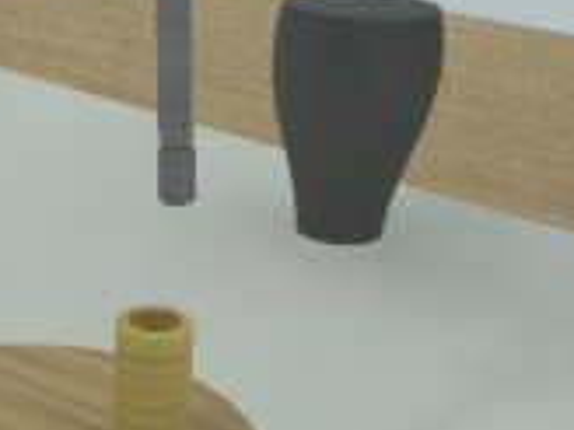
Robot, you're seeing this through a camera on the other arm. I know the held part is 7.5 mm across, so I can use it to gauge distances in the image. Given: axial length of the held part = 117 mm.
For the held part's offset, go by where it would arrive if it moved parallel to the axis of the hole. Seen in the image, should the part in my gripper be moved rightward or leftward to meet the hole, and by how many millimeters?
Leftward, 3.5 mm

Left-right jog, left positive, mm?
3.5 mm

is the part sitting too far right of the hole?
yes

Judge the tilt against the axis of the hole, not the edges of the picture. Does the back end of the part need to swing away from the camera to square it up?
No

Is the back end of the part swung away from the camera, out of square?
Yes

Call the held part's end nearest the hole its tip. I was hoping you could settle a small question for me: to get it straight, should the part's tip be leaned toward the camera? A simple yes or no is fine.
No

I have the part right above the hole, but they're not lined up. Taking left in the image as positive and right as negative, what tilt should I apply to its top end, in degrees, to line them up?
-3°

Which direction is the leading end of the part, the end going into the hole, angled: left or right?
right
